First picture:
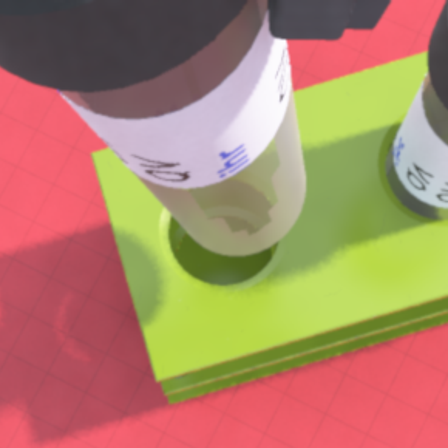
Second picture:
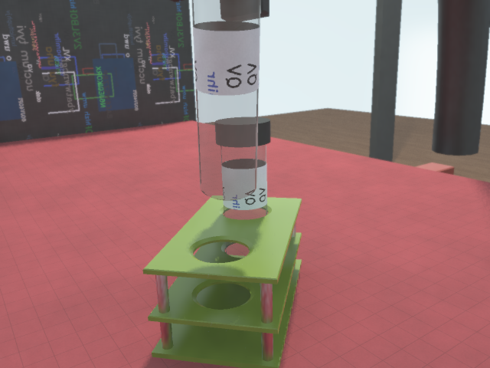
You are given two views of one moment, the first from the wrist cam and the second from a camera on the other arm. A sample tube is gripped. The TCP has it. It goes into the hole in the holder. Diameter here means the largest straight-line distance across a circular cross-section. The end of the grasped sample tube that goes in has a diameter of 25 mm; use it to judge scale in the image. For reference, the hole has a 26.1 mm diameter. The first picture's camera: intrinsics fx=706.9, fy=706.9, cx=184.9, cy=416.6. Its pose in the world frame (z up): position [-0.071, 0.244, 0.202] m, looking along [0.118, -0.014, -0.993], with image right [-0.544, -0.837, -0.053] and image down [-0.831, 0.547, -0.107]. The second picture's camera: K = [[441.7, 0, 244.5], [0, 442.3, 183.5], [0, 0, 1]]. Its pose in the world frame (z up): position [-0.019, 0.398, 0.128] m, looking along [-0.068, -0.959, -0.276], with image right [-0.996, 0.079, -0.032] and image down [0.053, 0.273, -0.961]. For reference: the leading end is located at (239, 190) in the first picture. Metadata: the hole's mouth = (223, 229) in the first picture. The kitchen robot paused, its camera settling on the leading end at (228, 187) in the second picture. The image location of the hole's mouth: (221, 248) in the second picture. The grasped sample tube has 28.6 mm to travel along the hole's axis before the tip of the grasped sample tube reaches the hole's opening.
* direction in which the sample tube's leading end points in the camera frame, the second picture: [-0.01, 0.88, 0.47]
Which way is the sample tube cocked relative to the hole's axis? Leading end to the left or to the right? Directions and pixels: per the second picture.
left
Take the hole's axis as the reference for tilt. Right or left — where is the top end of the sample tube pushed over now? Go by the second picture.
It is pushed over to the right.
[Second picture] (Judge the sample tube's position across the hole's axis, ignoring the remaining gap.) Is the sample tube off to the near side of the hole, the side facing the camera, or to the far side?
far
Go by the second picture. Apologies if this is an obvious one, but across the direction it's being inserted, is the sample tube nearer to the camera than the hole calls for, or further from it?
further
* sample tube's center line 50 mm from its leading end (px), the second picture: (227, 75)
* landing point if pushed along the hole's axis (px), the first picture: (236, 243)
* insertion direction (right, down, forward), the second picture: [0.03, 0.96, 0.28]
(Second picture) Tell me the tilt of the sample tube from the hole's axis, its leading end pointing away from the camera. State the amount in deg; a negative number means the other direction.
11.9
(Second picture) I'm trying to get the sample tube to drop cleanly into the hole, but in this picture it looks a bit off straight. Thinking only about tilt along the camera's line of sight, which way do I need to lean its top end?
Away from the camera
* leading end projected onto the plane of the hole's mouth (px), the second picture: (231, 247)
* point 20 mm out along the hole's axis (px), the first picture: (223, 192)
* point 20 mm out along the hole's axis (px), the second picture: (219, 207)
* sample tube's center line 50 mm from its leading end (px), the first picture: (183, 73)
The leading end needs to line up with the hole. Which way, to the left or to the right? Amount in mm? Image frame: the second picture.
left, 5 mm
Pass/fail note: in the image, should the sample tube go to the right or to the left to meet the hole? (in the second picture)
To the left
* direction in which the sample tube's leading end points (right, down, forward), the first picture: [0.21, -0.03, 0.98]
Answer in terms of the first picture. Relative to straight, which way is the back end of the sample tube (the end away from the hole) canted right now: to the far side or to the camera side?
Camera side
